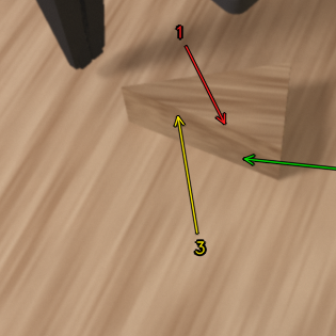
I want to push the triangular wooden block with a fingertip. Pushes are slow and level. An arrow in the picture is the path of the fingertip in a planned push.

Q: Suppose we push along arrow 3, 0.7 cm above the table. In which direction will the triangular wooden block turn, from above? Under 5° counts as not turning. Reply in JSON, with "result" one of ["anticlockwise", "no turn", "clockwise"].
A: {"result": "clockwise"}

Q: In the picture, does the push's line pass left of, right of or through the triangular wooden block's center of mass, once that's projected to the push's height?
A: Left of it

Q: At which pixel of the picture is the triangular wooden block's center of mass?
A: (230, 115)
